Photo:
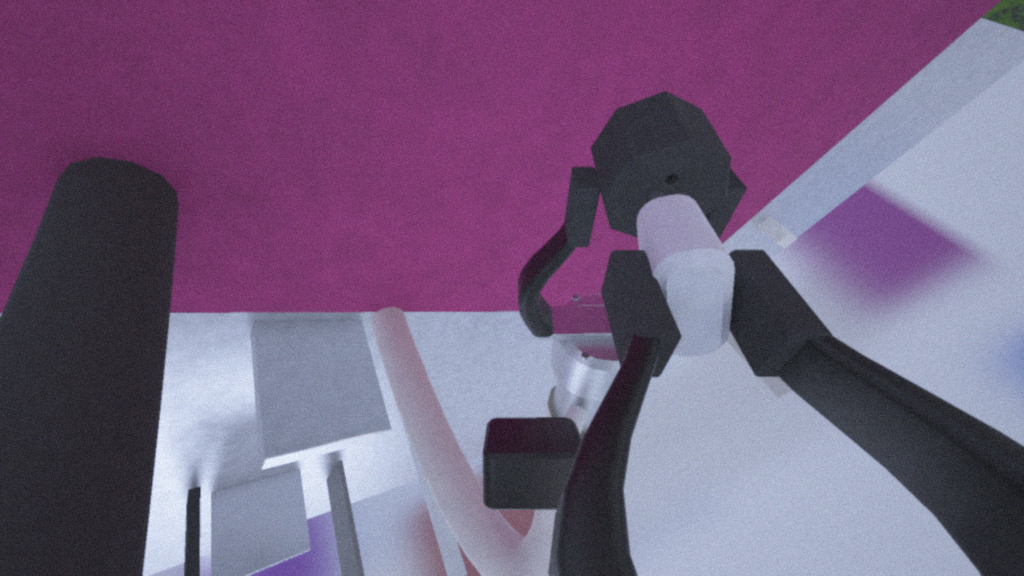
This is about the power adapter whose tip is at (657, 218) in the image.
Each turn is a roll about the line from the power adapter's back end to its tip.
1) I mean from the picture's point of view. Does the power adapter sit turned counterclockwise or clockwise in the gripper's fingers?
counterclockwise
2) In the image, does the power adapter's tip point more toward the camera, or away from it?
away
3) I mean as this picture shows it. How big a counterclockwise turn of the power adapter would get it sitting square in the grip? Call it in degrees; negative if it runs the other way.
-16
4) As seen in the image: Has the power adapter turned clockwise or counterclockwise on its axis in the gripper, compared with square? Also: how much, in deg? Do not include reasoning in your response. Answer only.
16° counterclockwise
